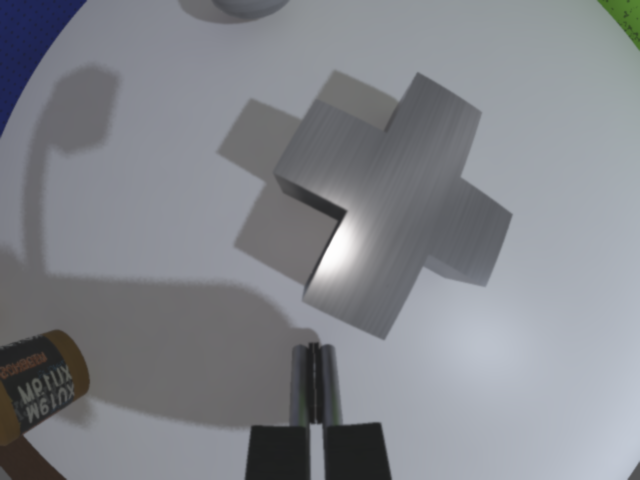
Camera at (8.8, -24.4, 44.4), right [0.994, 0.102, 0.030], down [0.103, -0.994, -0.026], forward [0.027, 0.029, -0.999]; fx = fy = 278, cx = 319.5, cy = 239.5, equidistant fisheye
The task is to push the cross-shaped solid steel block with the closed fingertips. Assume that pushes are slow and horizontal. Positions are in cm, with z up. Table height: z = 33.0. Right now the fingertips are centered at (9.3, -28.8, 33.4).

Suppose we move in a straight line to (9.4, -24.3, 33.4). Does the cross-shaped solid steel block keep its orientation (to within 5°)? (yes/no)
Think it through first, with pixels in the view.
The push goes from (314, 353) to (327, 245).
In the view, it goes mostly up.
The center of mass is at (394, 200). Projected to the push's height, it's at (385, 205).
The push's line passes left of the center of mass.
Pushing up, left of the center of mass, turns it clockwise.
Answer: no
